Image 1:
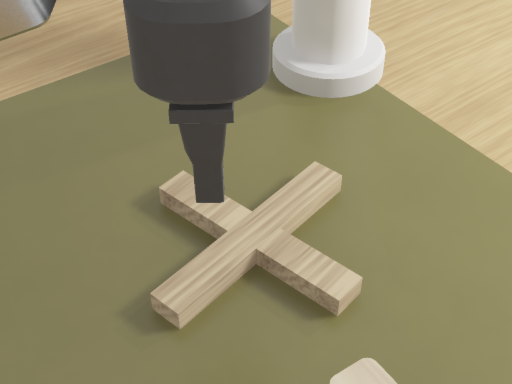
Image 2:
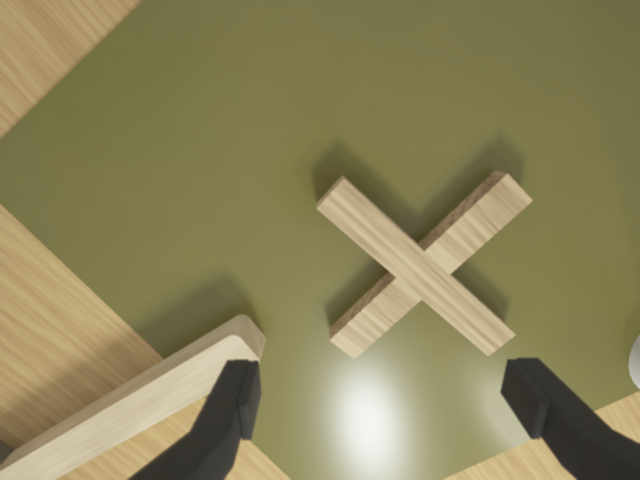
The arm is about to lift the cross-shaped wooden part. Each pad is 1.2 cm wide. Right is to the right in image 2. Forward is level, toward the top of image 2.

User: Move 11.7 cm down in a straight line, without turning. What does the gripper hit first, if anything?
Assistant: The cross-shaped wooden part
